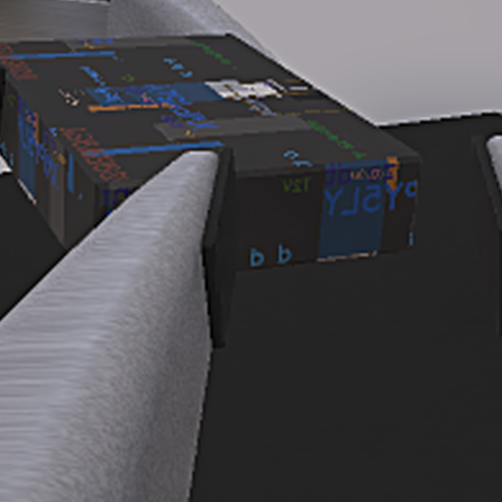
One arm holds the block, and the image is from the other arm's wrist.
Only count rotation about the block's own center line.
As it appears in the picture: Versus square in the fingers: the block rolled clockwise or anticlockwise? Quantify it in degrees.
anticlockwise, 8°
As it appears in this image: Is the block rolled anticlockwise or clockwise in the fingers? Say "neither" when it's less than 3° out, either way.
anticlockwise
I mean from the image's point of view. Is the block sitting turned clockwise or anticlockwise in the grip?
anticlockwise
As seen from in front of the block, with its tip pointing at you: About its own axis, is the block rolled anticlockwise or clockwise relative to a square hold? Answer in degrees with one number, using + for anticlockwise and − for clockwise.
8
